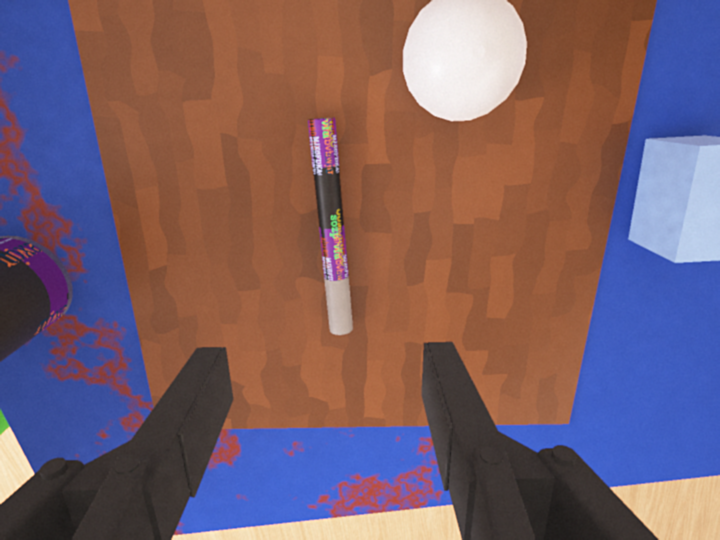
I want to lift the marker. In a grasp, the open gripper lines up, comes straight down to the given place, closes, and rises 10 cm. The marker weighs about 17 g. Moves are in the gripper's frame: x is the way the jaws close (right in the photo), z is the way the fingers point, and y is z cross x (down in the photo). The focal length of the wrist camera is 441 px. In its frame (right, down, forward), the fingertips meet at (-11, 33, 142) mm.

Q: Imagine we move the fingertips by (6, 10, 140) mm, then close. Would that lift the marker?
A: No.

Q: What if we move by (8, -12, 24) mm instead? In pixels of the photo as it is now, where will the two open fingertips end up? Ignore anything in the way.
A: (265, 306) and (435, 302)

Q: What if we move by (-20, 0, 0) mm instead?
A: (168, 375) and (361, 370)

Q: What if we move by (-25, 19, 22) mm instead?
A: (185, 383) and (347, 379)

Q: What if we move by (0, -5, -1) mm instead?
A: (227, 361) and (423, 357)
